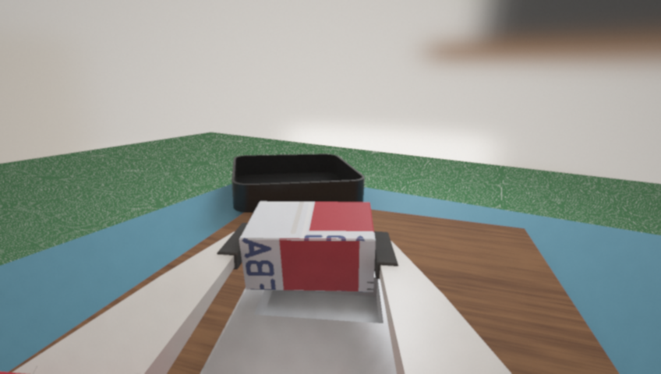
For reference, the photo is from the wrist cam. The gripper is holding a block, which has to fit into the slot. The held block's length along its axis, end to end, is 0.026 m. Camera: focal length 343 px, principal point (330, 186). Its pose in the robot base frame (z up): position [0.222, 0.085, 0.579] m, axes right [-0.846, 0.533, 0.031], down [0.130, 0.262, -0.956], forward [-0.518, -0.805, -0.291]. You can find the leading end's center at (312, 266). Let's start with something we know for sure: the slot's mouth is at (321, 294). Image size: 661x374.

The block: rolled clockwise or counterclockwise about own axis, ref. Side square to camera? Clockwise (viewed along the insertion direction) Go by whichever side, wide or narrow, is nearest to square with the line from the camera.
clockwise

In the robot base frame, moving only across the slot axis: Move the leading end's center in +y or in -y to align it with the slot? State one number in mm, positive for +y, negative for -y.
5.1

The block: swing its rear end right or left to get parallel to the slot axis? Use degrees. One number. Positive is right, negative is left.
3

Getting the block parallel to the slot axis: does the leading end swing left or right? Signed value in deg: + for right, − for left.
-3

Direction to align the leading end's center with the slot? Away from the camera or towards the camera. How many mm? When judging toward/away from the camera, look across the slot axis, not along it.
towards, 3.3 mm

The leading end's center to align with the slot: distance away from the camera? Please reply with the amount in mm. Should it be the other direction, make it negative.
-3.3

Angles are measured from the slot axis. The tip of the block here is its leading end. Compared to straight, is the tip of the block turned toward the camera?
No

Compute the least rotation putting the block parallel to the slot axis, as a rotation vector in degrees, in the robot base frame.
[4, -6, 0]

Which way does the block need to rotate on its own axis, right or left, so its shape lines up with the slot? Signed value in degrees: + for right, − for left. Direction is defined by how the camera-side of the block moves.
-1

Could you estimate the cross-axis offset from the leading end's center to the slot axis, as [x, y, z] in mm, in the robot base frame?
[-2.1, 5.1, 0.0]
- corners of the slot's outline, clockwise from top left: (272, 270), (377, 277), (383, 323), (253, 314)
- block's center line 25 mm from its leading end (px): (310, 219)
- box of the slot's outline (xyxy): [253, 270, 383, 323]
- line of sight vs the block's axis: 54°
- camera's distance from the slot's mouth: 16.8 cm
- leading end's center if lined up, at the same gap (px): (322, 270)
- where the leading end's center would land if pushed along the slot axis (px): (312, 290)
